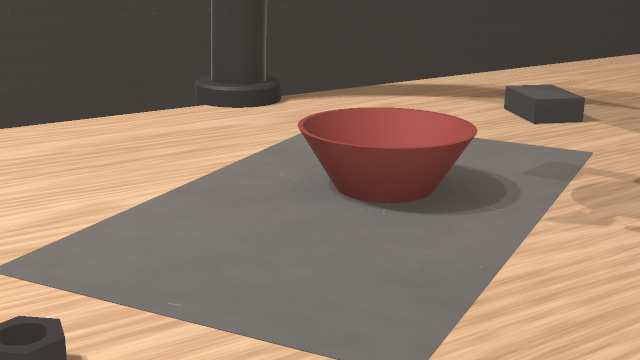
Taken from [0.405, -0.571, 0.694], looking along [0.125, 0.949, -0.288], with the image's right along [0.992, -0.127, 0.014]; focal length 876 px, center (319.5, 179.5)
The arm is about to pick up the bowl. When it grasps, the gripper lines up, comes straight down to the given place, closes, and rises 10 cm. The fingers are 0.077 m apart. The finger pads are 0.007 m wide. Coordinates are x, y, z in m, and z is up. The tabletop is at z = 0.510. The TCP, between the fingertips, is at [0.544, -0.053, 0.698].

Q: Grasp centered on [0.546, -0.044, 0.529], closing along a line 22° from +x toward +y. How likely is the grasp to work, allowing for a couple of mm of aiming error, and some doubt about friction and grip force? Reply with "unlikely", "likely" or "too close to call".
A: unlikely
